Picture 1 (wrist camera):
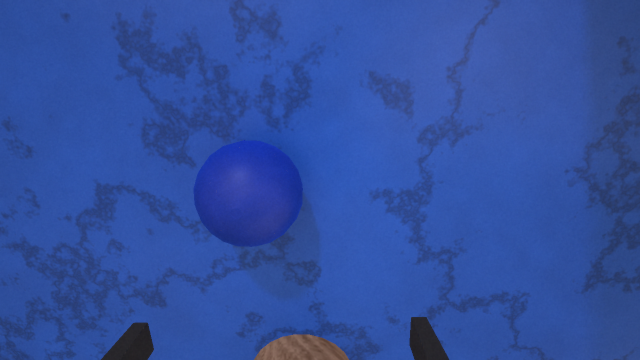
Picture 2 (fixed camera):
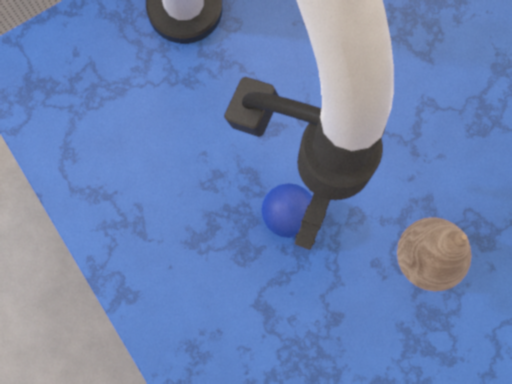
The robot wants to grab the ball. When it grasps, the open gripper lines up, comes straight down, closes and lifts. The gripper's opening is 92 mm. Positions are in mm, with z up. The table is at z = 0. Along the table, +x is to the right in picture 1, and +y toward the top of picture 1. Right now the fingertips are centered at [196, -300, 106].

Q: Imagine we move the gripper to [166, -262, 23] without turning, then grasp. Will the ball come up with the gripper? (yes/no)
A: yes
